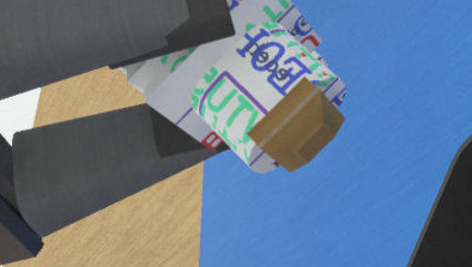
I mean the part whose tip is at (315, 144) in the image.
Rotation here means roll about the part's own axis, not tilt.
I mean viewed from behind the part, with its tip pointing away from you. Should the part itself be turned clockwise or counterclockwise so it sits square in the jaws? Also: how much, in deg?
15 degrees counterclockwise

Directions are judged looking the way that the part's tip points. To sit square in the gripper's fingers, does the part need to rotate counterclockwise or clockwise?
Counterclockwise

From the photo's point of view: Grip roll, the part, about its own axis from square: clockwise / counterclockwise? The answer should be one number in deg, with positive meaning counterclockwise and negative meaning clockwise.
15

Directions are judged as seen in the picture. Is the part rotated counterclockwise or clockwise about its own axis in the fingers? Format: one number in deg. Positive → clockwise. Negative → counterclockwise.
-15
